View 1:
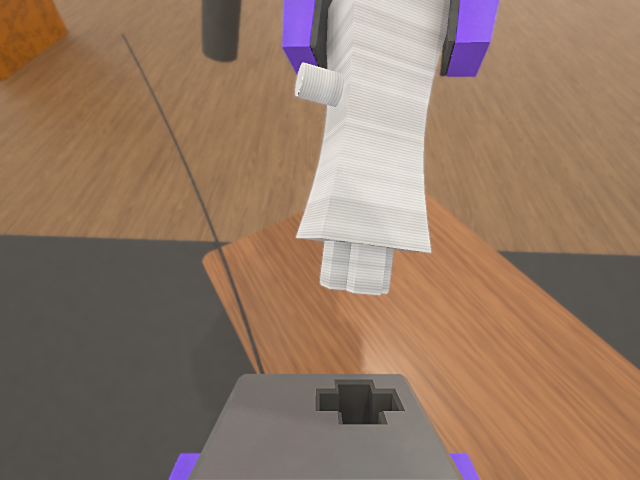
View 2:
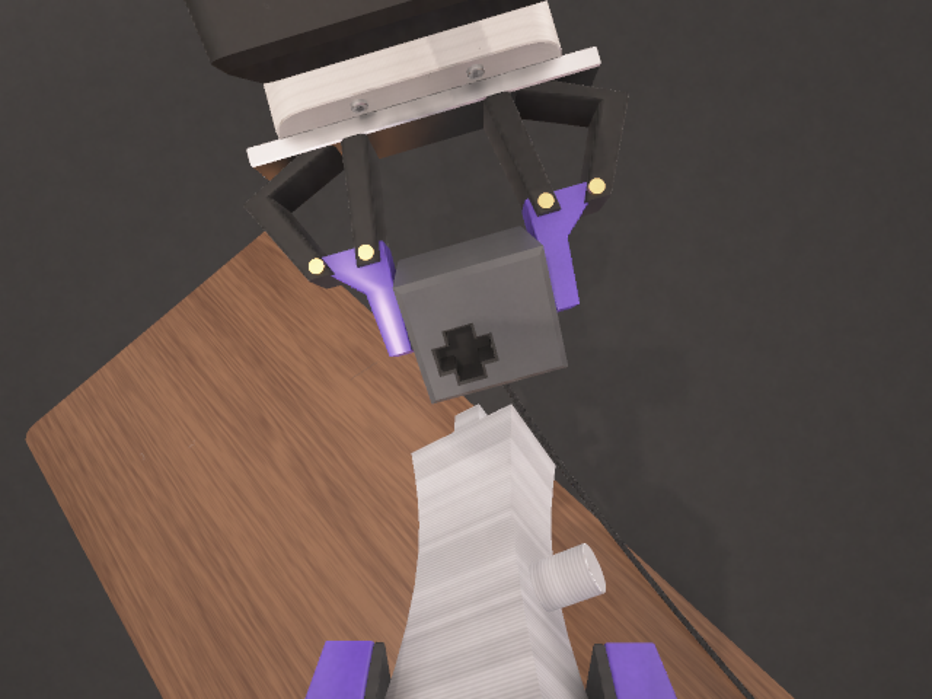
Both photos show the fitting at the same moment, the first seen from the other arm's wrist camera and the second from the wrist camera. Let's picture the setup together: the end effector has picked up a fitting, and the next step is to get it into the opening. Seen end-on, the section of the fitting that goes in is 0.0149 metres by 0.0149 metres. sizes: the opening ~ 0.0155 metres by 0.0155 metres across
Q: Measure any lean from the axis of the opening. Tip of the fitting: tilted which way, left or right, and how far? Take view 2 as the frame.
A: 7° to the right

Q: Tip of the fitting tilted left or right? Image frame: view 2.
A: Right

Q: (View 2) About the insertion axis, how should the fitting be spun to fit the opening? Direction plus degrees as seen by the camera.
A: CW 18°

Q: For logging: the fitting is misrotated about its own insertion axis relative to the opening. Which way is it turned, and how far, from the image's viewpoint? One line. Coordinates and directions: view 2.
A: counterclockwise 18 degrees

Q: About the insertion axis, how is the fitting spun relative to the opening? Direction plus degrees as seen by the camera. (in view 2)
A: CCW 18°

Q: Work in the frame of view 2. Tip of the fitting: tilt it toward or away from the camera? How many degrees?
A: Away, 6°

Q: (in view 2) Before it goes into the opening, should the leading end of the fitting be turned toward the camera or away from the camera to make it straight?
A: away

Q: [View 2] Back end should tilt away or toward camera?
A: toward

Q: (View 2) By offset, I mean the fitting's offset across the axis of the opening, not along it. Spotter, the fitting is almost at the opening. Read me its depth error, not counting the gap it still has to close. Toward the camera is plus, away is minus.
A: -11.6 mm

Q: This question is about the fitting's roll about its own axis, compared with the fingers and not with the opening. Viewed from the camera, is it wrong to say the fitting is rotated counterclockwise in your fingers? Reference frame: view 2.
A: No

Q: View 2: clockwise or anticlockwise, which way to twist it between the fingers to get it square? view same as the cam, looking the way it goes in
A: clockwise
